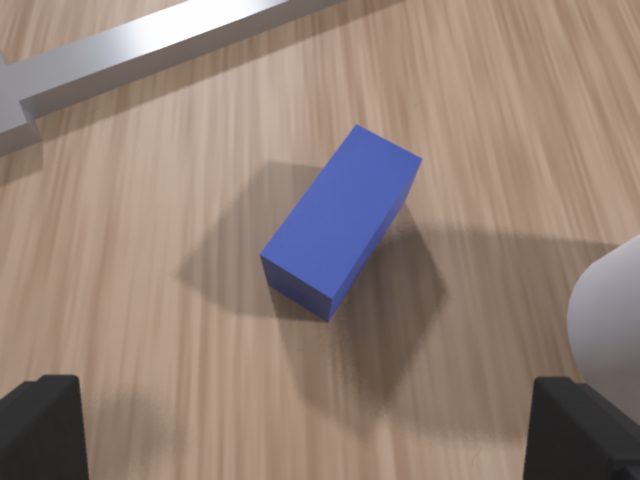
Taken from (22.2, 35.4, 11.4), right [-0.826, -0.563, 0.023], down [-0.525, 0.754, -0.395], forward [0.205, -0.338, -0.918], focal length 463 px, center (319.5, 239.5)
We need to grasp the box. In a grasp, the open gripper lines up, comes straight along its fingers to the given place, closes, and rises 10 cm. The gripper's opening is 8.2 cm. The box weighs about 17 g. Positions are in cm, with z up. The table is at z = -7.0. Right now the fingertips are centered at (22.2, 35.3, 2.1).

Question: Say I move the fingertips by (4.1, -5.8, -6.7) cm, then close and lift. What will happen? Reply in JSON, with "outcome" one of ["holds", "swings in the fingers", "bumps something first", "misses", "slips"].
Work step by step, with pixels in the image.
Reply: Open fingertips: (198, 230) and (415, 232)
Their height above the table: 2.4 cm
Way in: clear.
The fingers overlap it by 2.0 cm from their tips.
Width at the pads: 4.3 cm
Once gripped, the pads press on it head-on.
Weight: about 17 g
Center of mass: (342, 224)
The pads can hold that.
Answer: {"outcome": "holds"}

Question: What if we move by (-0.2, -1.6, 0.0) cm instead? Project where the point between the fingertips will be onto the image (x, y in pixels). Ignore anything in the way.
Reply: (364, 361)
